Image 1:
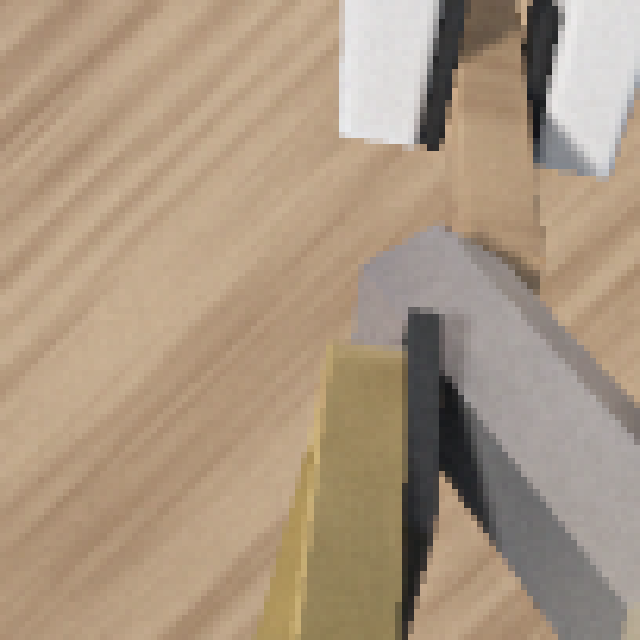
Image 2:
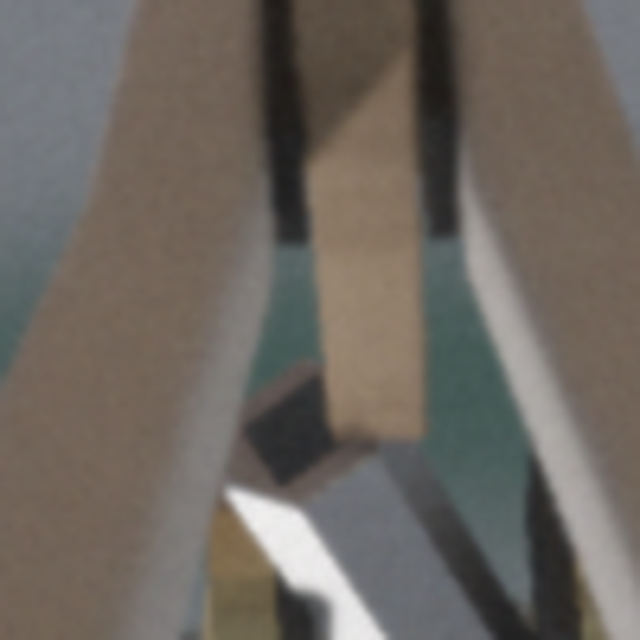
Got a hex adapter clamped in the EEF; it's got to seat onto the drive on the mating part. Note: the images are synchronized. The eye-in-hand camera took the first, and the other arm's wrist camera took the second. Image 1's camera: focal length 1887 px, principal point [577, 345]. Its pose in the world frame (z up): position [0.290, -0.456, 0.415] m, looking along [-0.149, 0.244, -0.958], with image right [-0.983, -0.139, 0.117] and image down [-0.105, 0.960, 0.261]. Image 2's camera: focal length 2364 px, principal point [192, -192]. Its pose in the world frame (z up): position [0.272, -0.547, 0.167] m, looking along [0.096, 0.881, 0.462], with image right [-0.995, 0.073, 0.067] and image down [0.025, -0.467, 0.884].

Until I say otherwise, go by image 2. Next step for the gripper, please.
Swing the hex adapter's rear end 18.7° left and 9.4° away from the camera, pivoting on its leading end. Turn it 28.4° counterclockwise, as seen from its rear end. Move the hex adapter 0.54 cm right. Then guide it straight on.

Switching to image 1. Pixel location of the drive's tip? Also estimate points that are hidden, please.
[496, 287]

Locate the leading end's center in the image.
[426, 300]

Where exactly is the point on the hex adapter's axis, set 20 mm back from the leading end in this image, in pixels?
[532, 431]

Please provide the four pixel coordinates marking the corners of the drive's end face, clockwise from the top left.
[463, 245], [546, 258], [529, 328], [447, 316]

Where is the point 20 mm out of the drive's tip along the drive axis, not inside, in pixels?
[506, 444]

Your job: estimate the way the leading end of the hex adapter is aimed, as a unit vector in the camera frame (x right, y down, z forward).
[-0.41, -0.44, 0.80]

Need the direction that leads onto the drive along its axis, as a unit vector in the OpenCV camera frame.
[-0.07, -0.55, 0.83]

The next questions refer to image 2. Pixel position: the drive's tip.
[377, 395]

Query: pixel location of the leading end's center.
[299, 430]

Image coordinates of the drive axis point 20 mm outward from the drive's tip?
[385, 535]

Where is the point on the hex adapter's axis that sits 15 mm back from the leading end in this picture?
[379, 552]

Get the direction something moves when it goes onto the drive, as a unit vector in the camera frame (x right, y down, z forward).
[-0.09, -0.69, -0.72]

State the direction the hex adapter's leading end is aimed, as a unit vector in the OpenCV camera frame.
[-0.41, -0.73, -0.55]

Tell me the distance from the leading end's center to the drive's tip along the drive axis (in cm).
0.38

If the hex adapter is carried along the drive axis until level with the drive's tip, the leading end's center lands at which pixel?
[296, 402]

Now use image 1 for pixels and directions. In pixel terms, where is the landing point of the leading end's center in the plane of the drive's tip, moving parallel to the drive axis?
[426, 274]

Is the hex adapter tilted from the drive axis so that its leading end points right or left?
Left

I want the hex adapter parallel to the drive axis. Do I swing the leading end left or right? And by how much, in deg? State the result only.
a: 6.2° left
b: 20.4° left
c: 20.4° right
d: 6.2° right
c

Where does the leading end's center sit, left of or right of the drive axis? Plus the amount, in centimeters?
0.53 cm left

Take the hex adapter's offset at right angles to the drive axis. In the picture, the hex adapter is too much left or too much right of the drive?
Too much left
